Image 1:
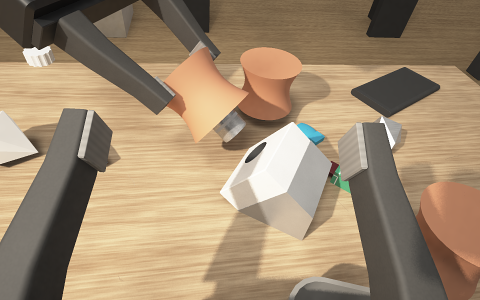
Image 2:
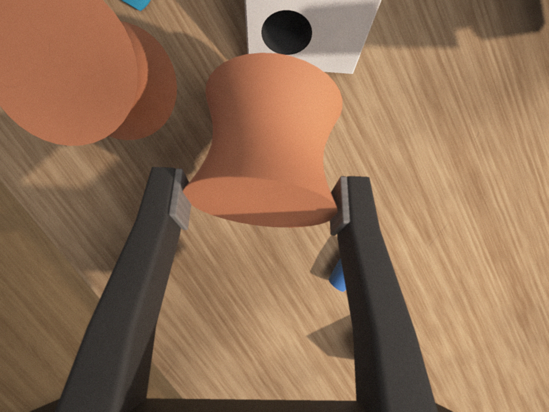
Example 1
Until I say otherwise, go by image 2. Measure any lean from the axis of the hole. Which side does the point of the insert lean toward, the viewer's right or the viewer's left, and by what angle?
The viewer's right, 3°
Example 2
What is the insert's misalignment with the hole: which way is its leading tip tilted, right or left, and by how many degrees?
Right, 3 degrees
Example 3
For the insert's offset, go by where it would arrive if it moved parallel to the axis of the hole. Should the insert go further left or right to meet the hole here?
right
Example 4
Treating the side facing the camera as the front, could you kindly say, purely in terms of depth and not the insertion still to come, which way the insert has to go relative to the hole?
Toward the front
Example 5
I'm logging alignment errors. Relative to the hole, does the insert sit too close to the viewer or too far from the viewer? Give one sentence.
It sits too far from the viewer.
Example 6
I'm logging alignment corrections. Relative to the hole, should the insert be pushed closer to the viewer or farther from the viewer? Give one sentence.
It should be pushed closer to the viewer.
